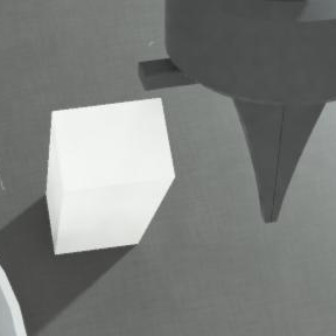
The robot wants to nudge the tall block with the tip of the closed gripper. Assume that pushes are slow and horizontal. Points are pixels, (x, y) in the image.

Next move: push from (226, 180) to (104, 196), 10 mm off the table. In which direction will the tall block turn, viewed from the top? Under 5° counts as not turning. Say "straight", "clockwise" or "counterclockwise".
counterclockwise
